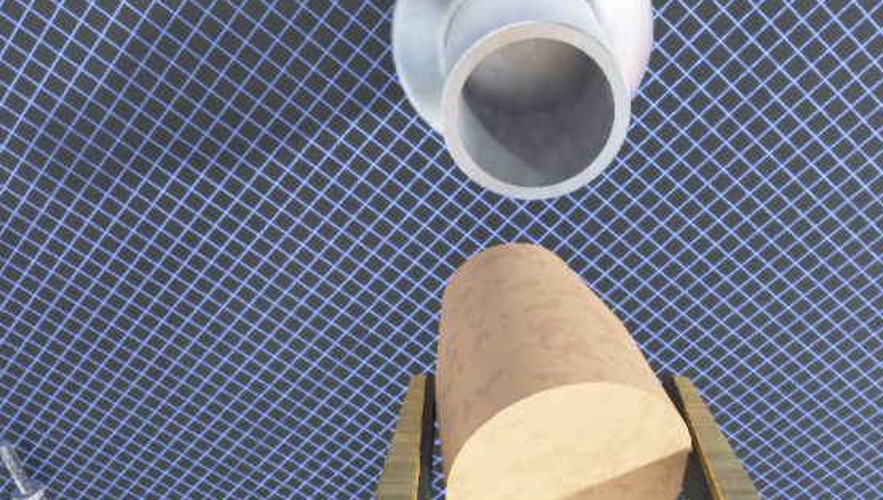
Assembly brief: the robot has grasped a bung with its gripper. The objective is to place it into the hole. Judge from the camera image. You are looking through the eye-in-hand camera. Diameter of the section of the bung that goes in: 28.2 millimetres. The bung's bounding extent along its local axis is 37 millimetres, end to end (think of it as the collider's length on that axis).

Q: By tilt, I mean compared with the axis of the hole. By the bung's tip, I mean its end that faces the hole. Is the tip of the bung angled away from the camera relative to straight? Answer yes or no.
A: no
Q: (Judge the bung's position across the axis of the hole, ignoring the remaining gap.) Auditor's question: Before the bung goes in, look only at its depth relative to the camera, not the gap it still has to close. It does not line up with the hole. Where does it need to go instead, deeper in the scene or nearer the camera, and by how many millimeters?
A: Nearer the camera, 17.3 mm
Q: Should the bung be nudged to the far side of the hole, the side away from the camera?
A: No
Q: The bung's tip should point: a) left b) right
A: b
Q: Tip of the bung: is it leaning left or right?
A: Left.
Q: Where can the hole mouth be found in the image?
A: (535, 116)
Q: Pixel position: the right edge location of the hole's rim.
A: (614, 106)
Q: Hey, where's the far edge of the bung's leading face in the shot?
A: (515, 353)
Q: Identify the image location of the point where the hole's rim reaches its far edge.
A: (542, 187)
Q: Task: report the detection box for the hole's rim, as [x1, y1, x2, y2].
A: [456, 37, 614, 187]
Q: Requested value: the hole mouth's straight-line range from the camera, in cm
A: 14.8 cm
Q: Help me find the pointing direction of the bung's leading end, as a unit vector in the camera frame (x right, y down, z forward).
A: [-0.16, -0.52, 0.84]
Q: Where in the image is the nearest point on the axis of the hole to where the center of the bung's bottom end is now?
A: (550, 197)
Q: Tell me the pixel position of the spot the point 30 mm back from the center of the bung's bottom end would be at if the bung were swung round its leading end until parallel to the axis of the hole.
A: (518, 436)
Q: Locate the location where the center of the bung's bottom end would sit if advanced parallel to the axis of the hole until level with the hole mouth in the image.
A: (502, 206)
